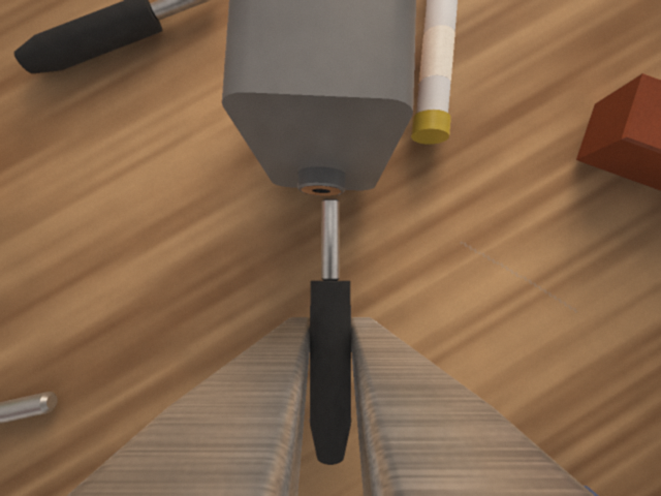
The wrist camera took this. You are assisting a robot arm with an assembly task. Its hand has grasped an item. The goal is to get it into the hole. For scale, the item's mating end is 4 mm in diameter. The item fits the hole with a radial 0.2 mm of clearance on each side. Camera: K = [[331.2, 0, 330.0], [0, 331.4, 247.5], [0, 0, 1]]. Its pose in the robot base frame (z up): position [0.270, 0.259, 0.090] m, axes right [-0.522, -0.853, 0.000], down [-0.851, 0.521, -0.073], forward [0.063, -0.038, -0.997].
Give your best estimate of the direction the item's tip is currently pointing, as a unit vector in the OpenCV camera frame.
[0.00, -1.00, 0.08]
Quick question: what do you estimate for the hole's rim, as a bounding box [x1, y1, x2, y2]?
[311, 188, 330, 193]
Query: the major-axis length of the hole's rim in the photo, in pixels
19 px
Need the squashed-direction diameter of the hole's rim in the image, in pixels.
5 px
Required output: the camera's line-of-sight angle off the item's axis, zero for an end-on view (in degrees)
77°
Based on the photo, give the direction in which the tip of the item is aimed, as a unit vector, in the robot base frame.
[0.85, -0.52, 0.00]
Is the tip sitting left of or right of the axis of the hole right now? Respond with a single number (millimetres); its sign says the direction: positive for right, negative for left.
2.2
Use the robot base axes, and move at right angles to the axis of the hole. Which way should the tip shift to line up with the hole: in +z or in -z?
-z
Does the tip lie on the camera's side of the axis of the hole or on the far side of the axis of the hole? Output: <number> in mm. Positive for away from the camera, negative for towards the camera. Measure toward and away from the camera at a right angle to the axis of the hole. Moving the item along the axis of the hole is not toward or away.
-2.0
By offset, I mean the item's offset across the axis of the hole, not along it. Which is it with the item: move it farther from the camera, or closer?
Move it farther from the camera, 2.0 mm.
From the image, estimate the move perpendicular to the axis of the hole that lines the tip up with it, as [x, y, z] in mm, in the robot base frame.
[1.2, 1.8, -1.9]
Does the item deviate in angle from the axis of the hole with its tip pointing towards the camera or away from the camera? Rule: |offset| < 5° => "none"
none
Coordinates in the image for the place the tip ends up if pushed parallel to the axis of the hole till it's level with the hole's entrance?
(330, 189)
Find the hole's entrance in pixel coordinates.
(321, 190)
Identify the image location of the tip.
(330, 199)
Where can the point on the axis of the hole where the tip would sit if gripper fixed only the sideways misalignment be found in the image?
(320, 200)
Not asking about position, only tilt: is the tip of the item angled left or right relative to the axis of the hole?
Left
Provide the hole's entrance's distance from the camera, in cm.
7.7 cm
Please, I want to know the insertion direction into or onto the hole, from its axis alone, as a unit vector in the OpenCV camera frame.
[0.05, -1.00, 0.07]
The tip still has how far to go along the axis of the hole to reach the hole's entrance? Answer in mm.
2.3 mm
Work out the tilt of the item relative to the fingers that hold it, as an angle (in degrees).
66°
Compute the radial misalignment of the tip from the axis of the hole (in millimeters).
2.9 mm
